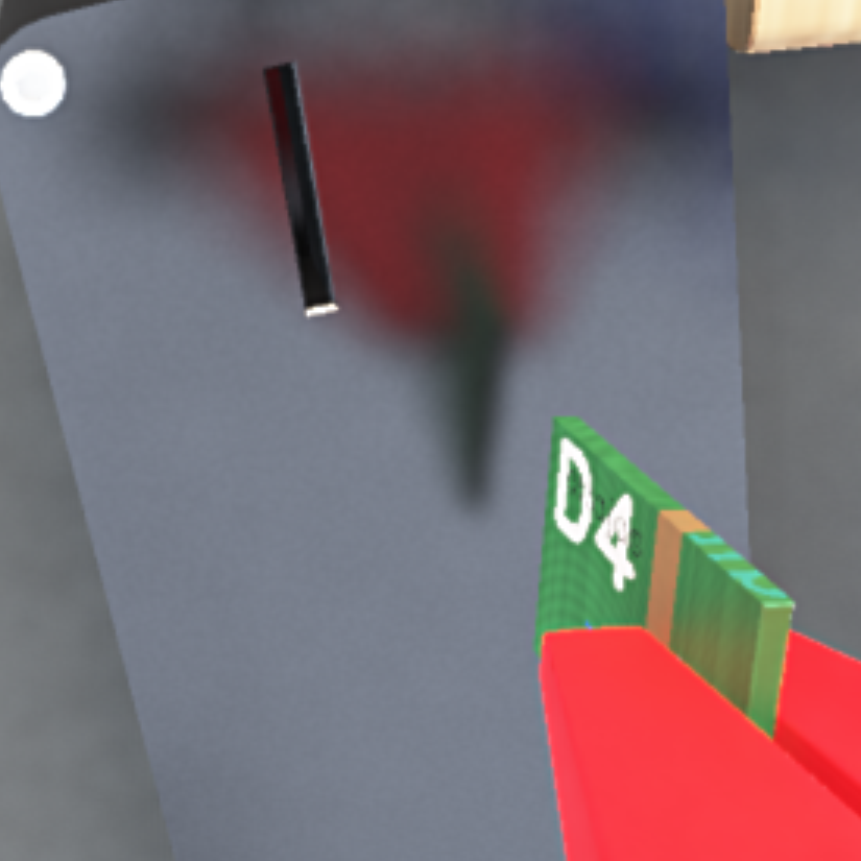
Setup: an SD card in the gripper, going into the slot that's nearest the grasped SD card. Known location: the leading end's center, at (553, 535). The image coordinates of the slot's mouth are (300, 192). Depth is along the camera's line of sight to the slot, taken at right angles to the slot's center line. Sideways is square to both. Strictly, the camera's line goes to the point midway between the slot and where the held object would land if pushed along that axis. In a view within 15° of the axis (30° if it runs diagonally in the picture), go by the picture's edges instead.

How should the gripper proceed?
Swing the SD card's back end 7° left and 3° to the far side, pivoting on its leading end. Turn it 11° counterclockwise, as seen from its back end. Move the SD card 0.50 cm left and 3.78 cm to the near side. Then push it straight in.
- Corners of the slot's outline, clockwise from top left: (265, 70), (293, 64), (333, 306), (308, 311)
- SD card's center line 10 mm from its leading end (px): (605, 591)
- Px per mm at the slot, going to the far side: 10.0
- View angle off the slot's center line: 22°
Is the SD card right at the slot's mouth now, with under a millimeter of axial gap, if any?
No
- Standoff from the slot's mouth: 1.02 cm
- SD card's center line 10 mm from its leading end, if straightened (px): (593, 602)
